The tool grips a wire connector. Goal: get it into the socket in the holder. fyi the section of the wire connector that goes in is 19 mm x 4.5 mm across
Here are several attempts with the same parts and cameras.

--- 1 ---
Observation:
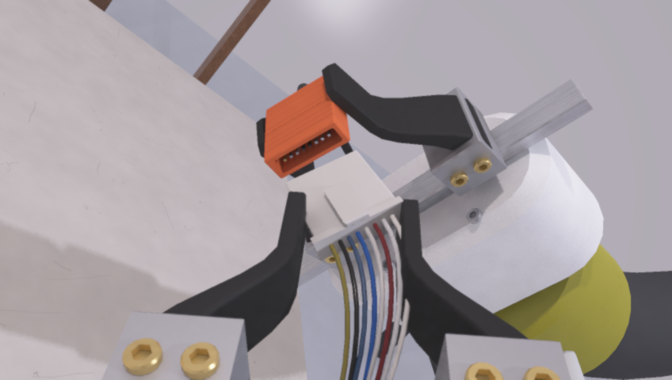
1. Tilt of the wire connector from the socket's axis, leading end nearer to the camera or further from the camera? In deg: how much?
10.4° further
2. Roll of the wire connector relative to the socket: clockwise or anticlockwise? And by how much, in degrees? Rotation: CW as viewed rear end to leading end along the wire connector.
17.8° clockwise
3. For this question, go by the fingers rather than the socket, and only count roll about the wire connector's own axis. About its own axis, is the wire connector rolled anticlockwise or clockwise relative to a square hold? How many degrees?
20.2° anticlockwise
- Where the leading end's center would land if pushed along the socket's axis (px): (321, 143)
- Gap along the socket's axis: 11.7 mm

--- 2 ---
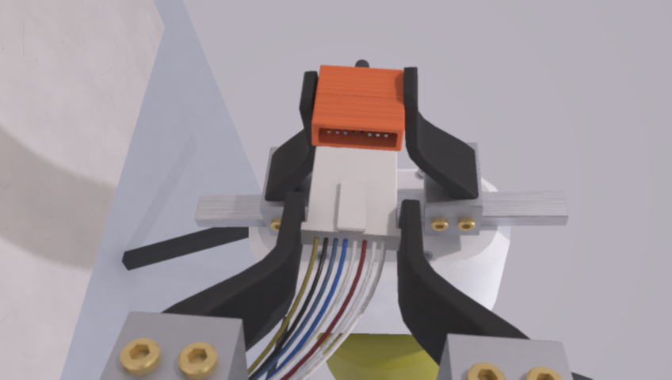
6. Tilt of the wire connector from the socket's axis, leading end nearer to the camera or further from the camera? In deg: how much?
0.0°
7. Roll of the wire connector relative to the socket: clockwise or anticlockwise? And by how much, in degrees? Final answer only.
0.0°
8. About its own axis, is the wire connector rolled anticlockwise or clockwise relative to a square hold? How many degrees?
0.0°
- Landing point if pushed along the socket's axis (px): (357, 137)
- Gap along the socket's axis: 6.0 mm
